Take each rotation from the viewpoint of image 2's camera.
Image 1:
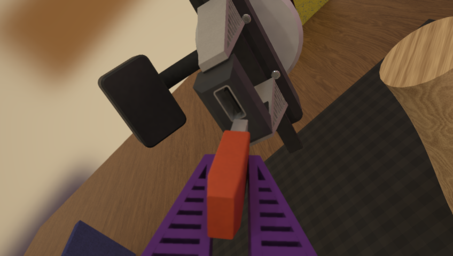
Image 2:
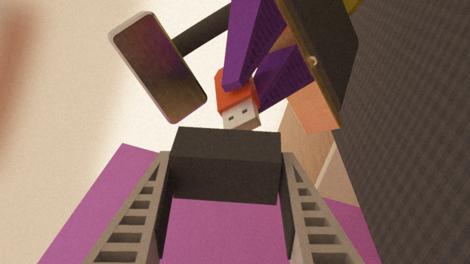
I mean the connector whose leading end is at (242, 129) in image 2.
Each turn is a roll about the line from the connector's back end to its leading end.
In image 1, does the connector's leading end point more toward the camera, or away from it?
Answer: away
